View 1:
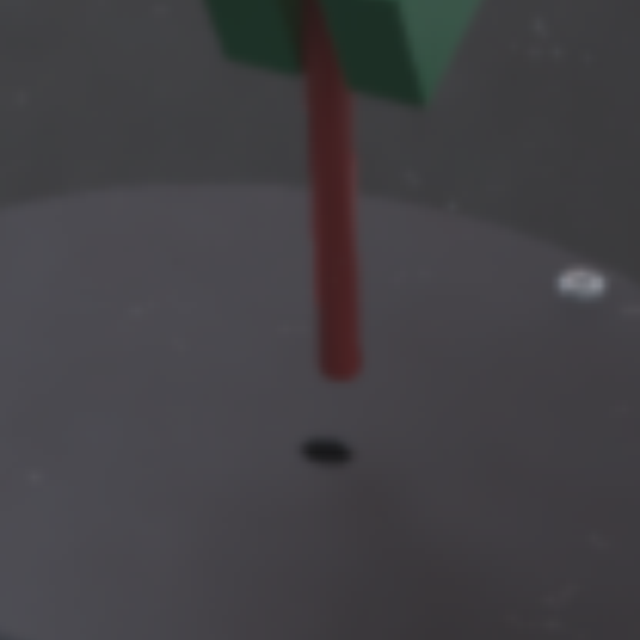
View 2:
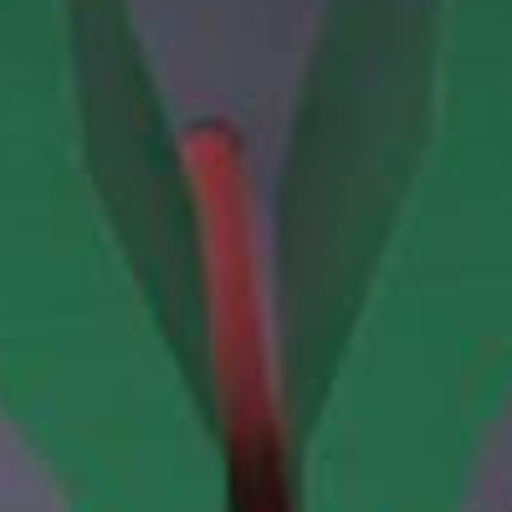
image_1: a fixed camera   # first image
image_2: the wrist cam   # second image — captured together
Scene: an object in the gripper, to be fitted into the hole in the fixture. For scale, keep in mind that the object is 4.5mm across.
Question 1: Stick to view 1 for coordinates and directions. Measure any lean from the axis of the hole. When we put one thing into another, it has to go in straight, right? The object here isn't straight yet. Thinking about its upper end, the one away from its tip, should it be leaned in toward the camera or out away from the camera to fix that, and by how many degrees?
Out away from the camera, 20 degrees.
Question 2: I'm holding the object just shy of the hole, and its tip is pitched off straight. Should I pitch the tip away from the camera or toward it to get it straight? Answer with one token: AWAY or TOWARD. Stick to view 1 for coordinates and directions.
TOWARD
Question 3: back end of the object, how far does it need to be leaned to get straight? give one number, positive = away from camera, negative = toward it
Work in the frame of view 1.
+20°
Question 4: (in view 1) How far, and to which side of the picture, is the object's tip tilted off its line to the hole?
5° to the right
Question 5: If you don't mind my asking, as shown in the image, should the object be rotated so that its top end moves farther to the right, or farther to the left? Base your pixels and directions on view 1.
Its top end should move 5° farther to the right.
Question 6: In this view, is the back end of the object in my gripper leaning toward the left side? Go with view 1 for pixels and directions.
Yes
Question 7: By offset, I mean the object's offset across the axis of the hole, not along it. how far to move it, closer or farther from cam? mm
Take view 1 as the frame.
closer, 1.8 mm
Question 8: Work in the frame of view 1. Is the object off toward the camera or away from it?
away
